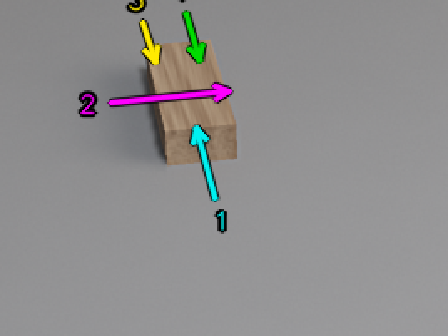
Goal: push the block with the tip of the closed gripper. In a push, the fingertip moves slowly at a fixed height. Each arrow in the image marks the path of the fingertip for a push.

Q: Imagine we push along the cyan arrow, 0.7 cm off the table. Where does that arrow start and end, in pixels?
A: From [215, 198] to [196, 128]

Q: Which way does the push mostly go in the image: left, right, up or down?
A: up

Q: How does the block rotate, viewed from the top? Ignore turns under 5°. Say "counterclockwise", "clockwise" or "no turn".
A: no turn
